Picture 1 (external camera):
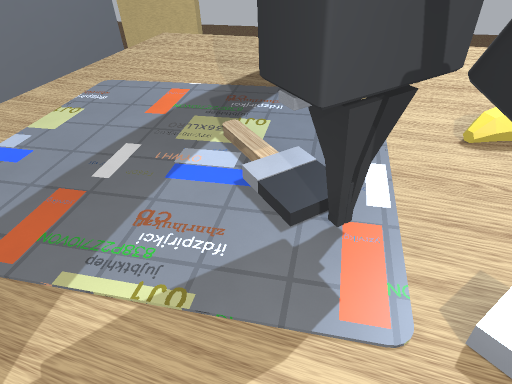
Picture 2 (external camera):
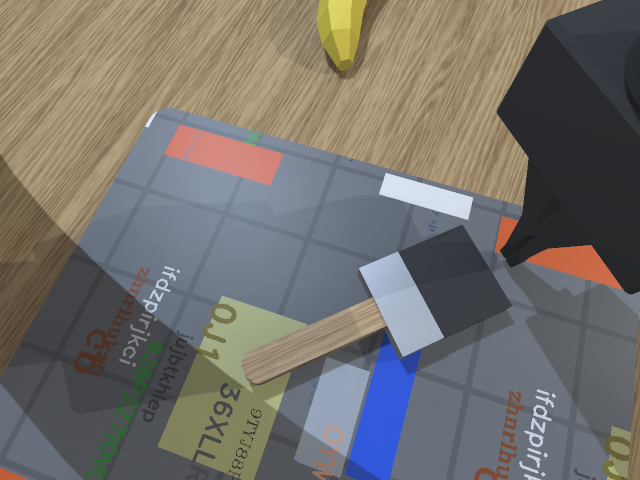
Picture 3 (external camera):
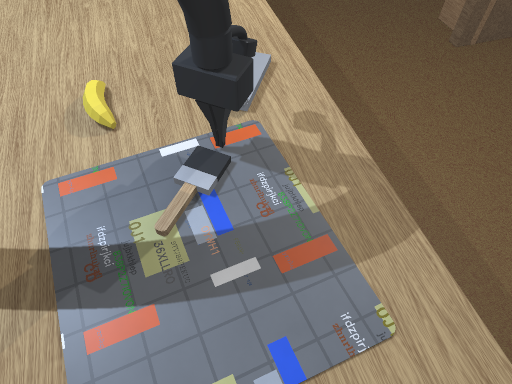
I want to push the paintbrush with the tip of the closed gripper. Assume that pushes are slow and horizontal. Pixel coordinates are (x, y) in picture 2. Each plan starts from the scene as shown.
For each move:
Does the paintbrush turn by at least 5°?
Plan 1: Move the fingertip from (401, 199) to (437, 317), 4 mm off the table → Yes
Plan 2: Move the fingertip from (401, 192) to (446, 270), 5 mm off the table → Yes
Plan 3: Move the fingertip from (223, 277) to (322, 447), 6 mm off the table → Yes
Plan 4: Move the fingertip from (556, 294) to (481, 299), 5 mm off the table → No
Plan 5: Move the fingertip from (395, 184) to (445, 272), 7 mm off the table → Yes
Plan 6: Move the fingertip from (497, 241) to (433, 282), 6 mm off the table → No
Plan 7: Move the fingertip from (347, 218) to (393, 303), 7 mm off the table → No
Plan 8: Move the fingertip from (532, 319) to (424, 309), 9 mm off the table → Yes
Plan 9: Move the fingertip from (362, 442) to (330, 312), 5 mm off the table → Yes
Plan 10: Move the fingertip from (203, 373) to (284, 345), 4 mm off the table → No
